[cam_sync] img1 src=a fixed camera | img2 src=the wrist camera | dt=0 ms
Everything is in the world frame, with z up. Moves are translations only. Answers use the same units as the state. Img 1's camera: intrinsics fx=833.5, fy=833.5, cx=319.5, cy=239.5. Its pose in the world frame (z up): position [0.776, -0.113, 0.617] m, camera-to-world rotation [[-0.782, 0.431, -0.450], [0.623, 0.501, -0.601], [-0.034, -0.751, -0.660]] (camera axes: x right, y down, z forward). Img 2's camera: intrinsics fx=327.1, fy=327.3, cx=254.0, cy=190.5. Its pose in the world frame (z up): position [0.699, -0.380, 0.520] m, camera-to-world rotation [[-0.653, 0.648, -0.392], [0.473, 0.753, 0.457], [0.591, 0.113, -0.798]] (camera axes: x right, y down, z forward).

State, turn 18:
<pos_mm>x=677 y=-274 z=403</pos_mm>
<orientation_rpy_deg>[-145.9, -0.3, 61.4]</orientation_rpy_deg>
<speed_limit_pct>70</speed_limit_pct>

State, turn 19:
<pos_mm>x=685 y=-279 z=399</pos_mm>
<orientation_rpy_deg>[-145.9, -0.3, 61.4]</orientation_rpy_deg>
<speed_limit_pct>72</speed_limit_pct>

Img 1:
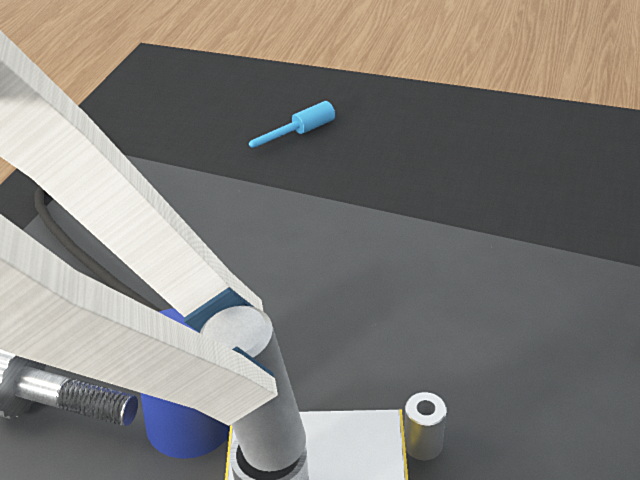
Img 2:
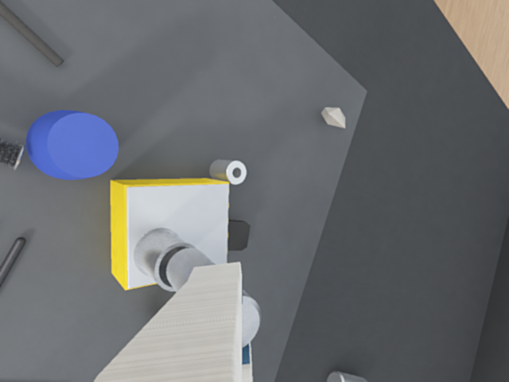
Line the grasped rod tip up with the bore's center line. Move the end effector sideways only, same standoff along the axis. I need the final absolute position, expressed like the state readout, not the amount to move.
x=688 y=-280 z=399

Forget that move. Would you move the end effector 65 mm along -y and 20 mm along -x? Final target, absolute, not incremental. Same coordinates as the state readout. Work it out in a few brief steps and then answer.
Now at x=685 y=-279 z=399
Move by x=-20 y=-65 z=0
x: 685 - 20 = 665
y: -279 - 65 = -344
z: 399 + 0 = 399
So: x=665 y=-344 z=399
